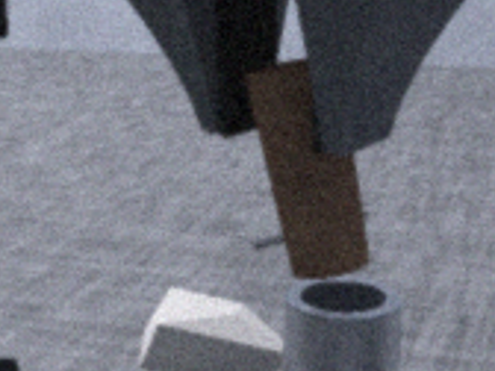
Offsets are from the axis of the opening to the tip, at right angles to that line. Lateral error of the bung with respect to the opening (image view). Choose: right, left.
Left
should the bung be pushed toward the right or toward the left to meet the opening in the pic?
toward the right
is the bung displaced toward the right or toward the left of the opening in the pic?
toward the left
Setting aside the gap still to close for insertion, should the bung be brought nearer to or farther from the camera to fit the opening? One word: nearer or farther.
farther
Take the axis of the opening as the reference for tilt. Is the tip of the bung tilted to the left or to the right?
The tip is tilted to the right.
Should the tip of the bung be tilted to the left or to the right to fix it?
The tip should be tilted to the left.
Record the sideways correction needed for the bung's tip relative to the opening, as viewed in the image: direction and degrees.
Left, 12°
